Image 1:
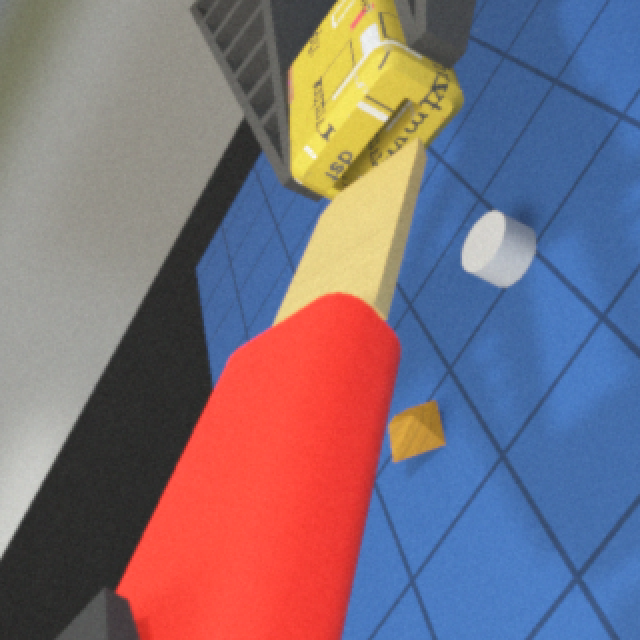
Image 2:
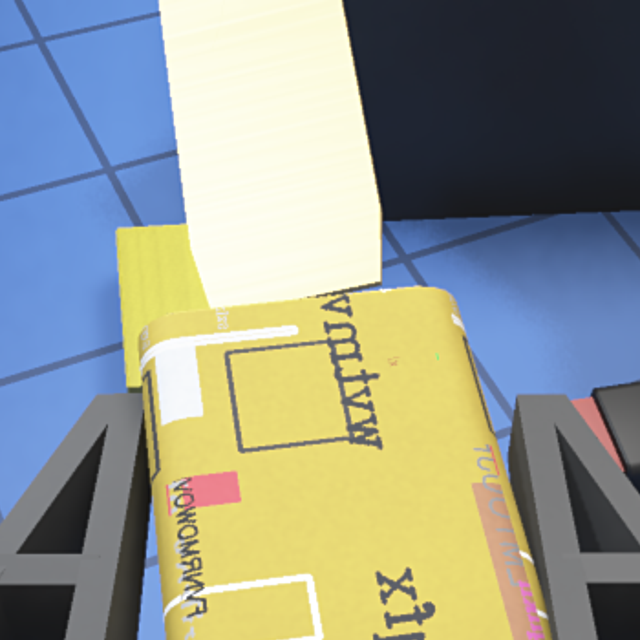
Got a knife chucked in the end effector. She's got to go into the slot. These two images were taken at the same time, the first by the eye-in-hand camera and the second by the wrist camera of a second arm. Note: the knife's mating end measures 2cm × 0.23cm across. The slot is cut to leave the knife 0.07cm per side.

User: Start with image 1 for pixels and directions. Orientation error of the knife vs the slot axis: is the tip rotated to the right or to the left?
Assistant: right
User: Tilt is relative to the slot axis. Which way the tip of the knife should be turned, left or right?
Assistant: It should be turned to the left.
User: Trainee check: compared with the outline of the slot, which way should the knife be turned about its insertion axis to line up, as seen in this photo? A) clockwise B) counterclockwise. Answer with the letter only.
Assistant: B
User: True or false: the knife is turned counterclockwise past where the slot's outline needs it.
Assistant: False
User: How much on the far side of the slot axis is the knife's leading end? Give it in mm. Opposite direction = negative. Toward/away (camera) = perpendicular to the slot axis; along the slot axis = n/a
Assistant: 0
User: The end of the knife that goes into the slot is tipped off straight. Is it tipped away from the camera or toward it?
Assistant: away
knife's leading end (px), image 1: (379, 168)
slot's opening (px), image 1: (375, 148)
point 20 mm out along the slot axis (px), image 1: (387, 214)
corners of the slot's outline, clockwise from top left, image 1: (405, 96), (423, 107), (348, 196), (331, 187)
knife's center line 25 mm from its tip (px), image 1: (355, 235)
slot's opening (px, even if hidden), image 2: (306, 350)
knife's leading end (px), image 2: (297, 301)
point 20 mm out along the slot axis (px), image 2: (279, 209)
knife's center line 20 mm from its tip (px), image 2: (271, 134)
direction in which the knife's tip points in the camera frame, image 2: [0.16, 0.93, -0.34]
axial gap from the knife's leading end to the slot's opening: 7 mm
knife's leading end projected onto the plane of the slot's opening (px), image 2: (307, 350)
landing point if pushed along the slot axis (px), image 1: (375, 148)
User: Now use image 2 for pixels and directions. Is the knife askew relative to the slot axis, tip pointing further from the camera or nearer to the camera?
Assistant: further
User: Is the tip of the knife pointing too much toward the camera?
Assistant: No
